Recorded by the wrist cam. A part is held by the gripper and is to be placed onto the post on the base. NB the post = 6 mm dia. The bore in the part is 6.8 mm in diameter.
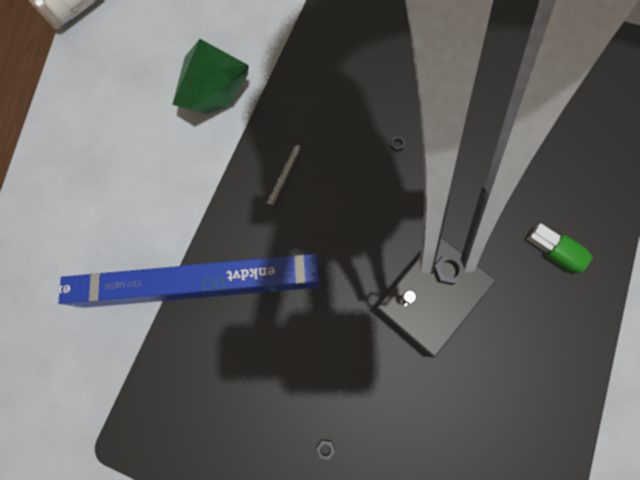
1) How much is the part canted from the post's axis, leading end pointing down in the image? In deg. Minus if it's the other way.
-0.2
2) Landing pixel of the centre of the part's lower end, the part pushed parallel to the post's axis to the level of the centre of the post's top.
(410, 297)
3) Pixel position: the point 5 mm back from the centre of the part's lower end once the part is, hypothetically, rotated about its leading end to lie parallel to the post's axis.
(449, 268)
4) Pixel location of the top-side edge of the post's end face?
(409, 291)
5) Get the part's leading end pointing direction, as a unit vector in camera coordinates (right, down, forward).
[-0.02, 0.25, 0.97]
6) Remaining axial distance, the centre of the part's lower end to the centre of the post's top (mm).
Hard to tell from nearly end-on: about 66 to 90 mm. A look from the side would settle it.
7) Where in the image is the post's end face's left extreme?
(404, 296)
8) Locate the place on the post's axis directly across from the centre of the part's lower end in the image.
(445, 269)
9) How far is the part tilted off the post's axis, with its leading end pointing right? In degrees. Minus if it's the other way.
-3.8
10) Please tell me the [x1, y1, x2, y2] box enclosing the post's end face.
[404, 291, 415, 301]
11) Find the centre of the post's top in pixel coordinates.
(410, 296)
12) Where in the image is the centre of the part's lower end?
(445, 271)
